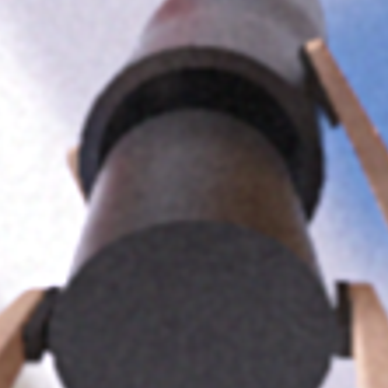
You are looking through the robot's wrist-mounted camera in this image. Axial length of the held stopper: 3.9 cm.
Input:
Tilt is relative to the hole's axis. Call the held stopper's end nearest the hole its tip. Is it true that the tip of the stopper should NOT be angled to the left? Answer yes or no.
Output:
yes
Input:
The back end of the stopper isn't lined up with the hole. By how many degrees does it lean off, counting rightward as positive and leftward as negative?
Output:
+8°
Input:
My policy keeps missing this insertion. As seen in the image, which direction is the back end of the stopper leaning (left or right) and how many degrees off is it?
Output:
Right, 8 degrees
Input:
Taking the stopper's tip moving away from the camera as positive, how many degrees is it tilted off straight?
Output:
-7°
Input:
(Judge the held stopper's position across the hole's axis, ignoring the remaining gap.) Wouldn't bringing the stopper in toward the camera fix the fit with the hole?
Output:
Yes
